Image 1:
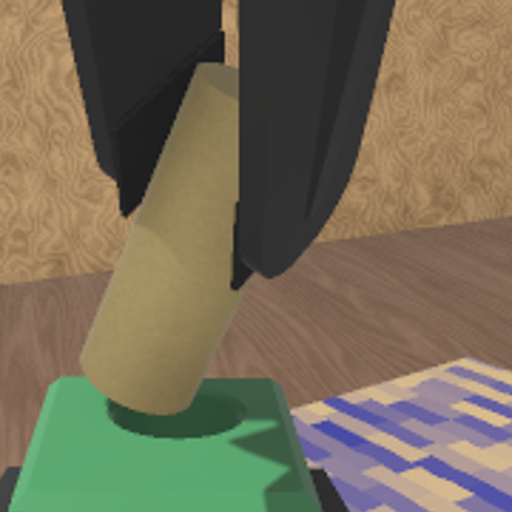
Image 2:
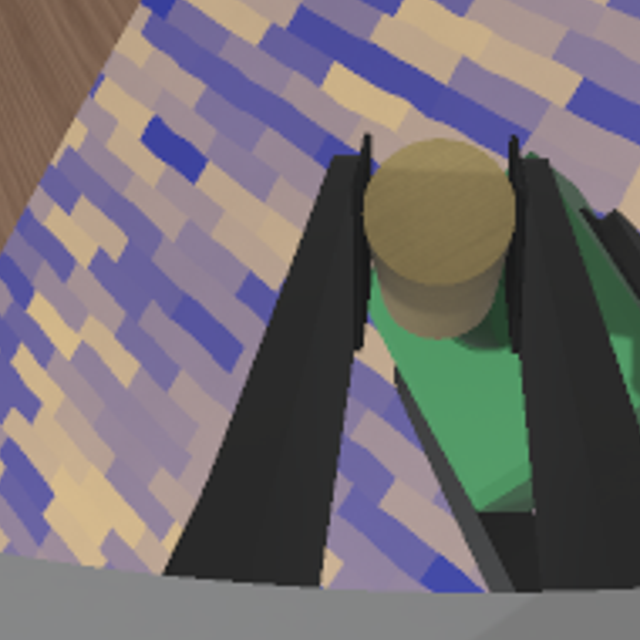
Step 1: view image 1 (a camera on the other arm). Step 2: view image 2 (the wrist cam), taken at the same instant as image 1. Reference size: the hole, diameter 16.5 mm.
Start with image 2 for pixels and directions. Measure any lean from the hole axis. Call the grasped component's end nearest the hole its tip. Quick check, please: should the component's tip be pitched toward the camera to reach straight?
Yes

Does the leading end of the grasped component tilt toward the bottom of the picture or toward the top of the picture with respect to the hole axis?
Down

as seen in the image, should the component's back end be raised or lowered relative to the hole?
it should be lowered.

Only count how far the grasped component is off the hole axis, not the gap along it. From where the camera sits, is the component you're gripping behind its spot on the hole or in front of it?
Behind

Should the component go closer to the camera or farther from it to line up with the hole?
Closer
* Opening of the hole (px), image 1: (177, 411)
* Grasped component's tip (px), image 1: (137, 375)
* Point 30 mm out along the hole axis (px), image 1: (178, 173)
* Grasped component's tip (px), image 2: (438, 283)
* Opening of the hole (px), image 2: (491, 289)
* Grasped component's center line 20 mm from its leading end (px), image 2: (438, 252)
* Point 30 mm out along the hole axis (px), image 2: (390, 241)
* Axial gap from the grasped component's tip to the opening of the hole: 3.5 mm
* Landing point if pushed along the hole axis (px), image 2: (448, 287)
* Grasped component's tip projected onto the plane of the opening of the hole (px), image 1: (137, 400)
